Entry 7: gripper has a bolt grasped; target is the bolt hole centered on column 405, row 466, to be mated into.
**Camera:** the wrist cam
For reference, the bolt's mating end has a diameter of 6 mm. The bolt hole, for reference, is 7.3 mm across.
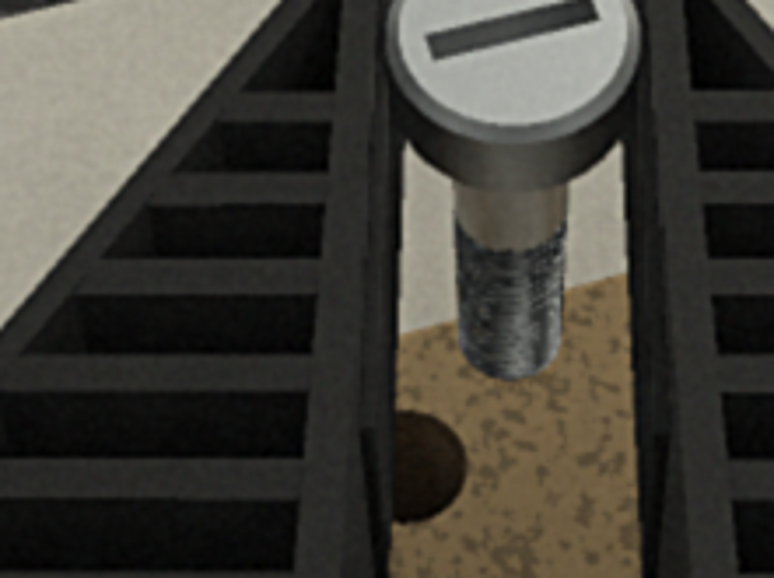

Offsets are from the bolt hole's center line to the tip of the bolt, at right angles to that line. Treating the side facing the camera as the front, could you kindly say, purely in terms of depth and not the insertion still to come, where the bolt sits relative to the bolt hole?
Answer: Behind it
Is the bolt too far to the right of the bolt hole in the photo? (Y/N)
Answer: Y
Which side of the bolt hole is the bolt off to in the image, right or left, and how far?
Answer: Right, 6.2 mm
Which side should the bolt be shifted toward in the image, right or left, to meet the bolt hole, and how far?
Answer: Left, 6.2 mm
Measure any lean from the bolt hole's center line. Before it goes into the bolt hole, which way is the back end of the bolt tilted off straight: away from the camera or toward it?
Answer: The back end is tilted 4.3° toward the camera.
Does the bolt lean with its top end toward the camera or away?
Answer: toward
